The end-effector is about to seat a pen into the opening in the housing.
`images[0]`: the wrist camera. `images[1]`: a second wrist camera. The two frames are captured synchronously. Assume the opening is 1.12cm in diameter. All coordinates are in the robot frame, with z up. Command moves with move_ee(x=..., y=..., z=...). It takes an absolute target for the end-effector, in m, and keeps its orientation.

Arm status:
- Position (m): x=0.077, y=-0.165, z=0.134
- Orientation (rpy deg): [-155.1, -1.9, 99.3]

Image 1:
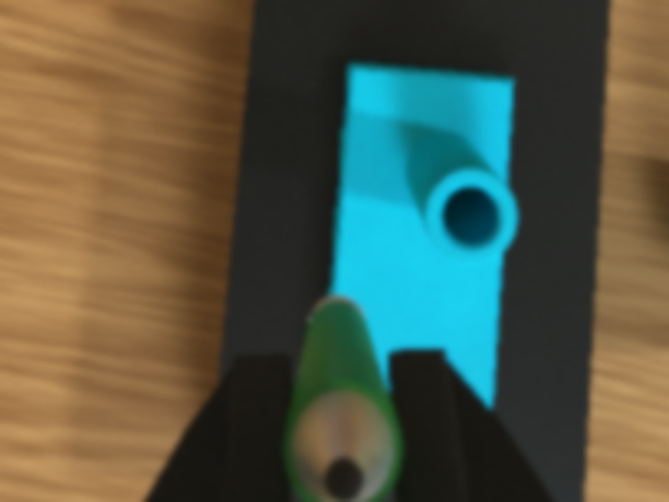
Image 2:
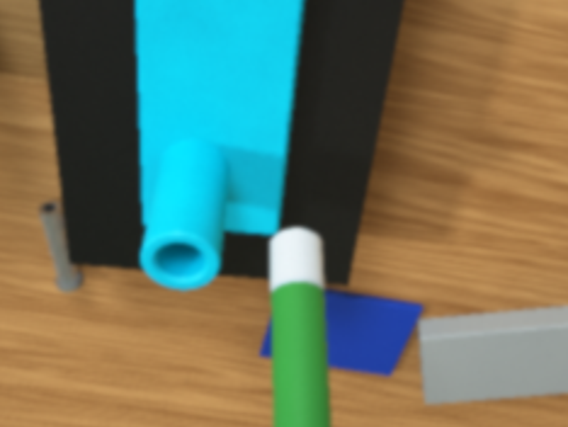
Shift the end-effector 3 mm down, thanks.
move_ee(x=0.077, y=-0.165, z=0.131)
